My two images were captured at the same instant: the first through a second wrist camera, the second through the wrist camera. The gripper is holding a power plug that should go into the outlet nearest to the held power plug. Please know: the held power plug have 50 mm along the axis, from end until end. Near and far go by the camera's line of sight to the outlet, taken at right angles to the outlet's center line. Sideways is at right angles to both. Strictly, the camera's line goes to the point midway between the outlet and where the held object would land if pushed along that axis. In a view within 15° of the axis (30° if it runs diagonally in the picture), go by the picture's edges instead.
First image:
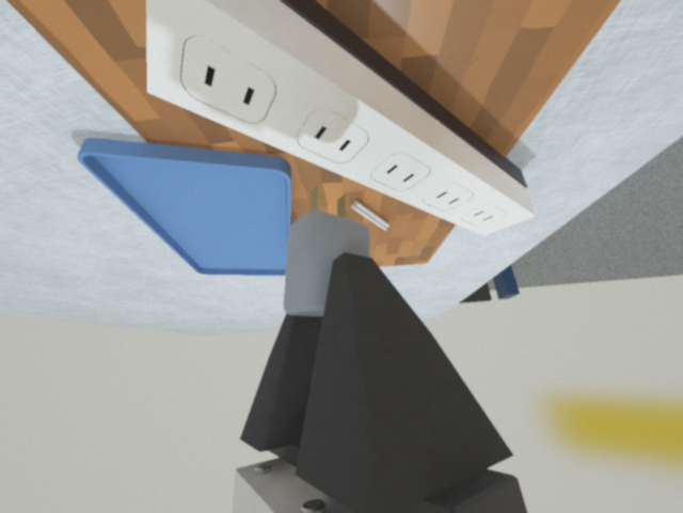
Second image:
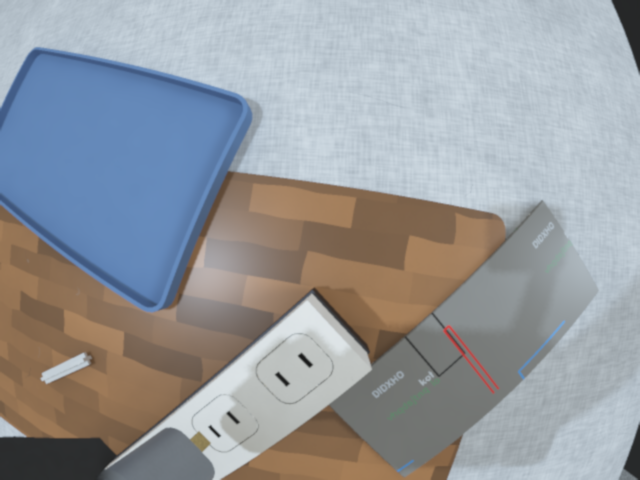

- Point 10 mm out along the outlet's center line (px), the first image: (333, 157)
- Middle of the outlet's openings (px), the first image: (333, 139)
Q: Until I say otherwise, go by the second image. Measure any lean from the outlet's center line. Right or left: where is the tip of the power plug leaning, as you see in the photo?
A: right
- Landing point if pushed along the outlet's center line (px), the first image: (328, 146)
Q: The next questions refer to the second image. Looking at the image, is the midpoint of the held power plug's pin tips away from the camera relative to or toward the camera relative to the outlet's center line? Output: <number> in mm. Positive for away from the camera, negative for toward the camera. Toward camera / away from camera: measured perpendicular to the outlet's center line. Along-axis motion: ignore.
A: -0.7
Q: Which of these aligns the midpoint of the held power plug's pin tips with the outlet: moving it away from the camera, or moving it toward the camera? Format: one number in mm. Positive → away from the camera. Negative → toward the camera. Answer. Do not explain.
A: 0.7
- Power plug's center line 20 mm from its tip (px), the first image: (329, 237)
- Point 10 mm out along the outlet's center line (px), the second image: (216, 435)
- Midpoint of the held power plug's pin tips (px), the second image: (194, 445)
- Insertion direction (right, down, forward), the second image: [0.05, 0.05, 1.00]
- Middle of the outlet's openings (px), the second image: (223, 424)
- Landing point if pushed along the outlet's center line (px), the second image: (216, 417)
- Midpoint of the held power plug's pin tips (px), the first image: (329, 192)
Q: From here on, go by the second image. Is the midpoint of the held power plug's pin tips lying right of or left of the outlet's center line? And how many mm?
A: 4.4 mm left
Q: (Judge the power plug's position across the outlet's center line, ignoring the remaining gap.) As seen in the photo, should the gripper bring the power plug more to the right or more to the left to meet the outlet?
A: It should bring it more to the right.
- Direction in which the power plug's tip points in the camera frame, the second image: [0.11, 0.11, 0.99]
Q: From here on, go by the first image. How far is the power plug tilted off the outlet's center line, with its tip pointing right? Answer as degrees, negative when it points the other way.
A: 3
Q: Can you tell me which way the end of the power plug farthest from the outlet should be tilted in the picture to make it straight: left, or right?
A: Right
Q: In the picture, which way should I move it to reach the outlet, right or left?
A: right
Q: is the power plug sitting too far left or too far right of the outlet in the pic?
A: too far left
